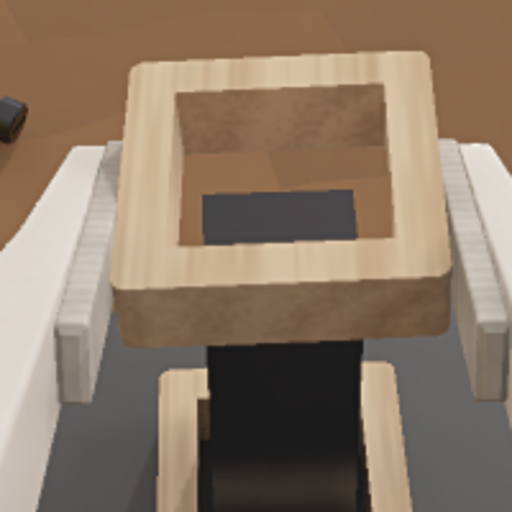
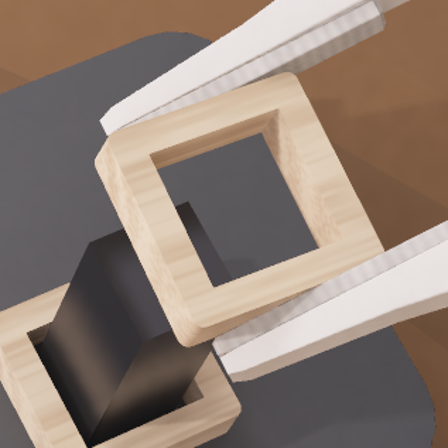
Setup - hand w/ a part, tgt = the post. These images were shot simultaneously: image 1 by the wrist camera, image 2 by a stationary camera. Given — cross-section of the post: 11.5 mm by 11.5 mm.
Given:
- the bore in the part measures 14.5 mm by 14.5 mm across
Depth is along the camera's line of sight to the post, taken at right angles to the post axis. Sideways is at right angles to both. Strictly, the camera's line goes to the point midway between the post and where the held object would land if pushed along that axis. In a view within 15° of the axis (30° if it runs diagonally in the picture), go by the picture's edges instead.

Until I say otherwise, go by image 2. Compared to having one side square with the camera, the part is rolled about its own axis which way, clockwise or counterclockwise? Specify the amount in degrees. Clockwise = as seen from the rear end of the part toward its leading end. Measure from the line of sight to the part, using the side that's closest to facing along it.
30° clockwise

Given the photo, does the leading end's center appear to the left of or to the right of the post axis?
right

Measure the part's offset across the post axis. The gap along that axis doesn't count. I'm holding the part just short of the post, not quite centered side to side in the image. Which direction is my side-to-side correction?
Leftward.

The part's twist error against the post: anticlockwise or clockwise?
The twist error is clockwise.

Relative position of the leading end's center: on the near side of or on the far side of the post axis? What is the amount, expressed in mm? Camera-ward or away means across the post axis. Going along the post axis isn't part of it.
4 mm to the far side

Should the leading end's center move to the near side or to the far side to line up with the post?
near side

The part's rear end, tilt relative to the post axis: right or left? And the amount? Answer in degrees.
3° right
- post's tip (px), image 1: (281, 246)
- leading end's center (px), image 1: (284, 224)
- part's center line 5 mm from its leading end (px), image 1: (280, 172)
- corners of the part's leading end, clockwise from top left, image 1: (140, 125), (428, 112), (451, 338), (120, 352)
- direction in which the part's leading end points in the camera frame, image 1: [0.05, 0.73, 0.68]
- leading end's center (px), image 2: (229, 219)
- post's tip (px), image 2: (166, 270)
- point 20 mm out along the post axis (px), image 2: (210, 188)
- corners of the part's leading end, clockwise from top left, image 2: (90, 158), (275, 93), (368, 279), (181, 350)
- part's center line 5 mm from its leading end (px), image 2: (243, 200)
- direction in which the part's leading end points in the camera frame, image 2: [-0.19, 0.41, 0.89]
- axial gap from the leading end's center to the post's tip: 8 mm
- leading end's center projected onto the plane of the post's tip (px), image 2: (211, 250)
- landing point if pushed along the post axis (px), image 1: (285, 300)
